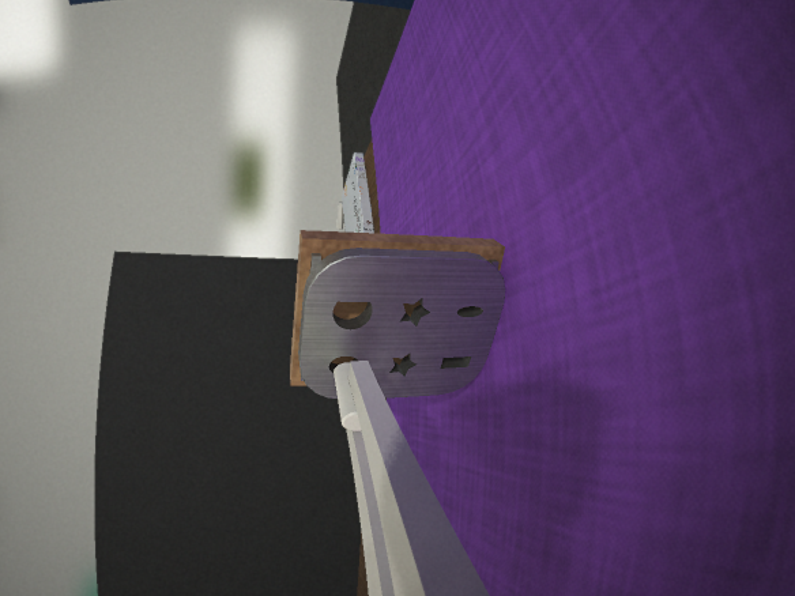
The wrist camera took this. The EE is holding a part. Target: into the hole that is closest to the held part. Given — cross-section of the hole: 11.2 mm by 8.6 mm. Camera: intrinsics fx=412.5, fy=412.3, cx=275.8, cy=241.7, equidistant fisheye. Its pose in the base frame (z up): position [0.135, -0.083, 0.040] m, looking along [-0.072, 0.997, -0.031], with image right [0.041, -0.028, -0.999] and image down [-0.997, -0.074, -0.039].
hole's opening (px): (344, 366)
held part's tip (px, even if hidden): (347, 370)
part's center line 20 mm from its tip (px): (354, 401)
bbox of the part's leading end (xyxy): [335, 363, 359, 378]
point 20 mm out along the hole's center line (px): (354, 402)
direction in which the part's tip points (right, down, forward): [0.05, -0.20, 0.98]
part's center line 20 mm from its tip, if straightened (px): (357, 408)
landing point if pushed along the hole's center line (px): (346, 367)
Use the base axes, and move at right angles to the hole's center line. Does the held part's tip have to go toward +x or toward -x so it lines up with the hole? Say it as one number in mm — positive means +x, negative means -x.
1
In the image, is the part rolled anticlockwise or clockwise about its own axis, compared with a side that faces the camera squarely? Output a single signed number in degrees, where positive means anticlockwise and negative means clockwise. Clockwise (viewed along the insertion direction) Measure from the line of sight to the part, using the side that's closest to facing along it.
-14.3
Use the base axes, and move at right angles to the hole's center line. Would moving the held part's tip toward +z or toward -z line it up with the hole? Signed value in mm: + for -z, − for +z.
-1
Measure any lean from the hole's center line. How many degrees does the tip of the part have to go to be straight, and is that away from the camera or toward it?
8.3°, toward the camera
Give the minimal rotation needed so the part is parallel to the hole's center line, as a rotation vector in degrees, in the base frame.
[4, -1, -7]
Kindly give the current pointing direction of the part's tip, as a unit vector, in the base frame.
[0.13, 0.99, -0.07]
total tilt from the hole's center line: 8.4°
